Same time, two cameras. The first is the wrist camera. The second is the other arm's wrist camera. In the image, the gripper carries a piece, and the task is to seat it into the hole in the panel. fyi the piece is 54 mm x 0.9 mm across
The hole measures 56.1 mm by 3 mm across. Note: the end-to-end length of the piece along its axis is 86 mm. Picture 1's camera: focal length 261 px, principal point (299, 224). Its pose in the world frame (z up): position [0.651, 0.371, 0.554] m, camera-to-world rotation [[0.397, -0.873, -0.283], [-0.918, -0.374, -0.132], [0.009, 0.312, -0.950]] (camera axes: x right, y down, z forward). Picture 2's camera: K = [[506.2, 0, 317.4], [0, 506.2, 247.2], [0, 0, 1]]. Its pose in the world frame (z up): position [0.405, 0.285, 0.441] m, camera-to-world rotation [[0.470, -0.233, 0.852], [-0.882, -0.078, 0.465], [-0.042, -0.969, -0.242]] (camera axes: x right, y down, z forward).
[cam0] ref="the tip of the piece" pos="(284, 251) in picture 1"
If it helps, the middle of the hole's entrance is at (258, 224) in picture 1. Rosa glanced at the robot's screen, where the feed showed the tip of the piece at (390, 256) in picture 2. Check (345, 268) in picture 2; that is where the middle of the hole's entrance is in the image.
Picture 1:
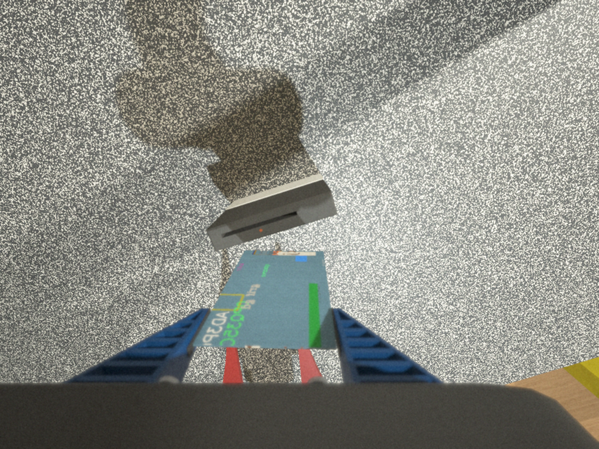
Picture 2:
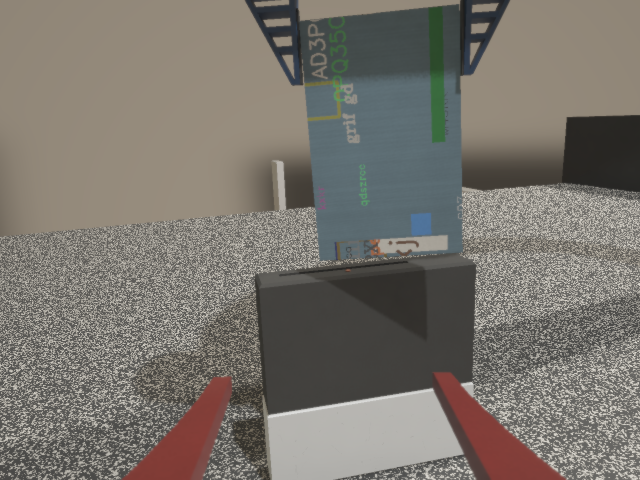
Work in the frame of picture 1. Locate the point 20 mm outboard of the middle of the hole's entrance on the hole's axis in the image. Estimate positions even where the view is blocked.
(254, 234)
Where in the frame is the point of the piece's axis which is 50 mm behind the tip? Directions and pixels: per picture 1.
(275, 292)
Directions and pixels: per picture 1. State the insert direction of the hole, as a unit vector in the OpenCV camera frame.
[-0.01, -0.31, 0.95]
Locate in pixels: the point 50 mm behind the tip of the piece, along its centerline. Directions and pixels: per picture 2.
(383, 121)
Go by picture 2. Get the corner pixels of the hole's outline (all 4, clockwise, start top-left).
(278, 274), (406, 260), (409, 262), (279, 276)
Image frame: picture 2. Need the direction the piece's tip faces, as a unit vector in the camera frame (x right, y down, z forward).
[0.08, 0.96, 0.25]
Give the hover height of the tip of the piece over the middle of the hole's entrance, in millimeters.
9.1 mm
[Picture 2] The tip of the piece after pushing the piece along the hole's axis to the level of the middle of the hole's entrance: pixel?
(390, 279)
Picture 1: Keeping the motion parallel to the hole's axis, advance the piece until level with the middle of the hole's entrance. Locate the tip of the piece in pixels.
(284, 246)
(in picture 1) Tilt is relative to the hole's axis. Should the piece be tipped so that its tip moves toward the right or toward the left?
Its tip should move toward the left.
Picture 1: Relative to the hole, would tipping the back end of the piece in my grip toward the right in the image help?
Yes
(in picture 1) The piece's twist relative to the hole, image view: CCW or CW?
CW
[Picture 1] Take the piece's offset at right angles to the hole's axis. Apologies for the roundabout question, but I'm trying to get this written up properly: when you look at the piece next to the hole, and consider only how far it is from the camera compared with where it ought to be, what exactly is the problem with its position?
It's too far from the camera
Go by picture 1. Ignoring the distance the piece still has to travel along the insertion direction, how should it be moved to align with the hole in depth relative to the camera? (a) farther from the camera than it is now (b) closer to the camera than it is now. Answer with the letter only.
b
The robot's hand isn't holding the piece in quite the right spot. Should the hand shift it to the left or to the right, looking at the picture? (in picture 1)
It should shift it to the left.
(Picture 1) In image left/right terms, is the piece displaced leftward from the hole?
No
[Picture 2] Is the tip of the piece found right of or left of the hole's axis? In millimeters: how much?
right, 17.9 mm
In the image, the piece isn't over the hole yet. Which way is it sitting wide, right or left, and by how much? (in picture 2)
Right, 17.9 mm
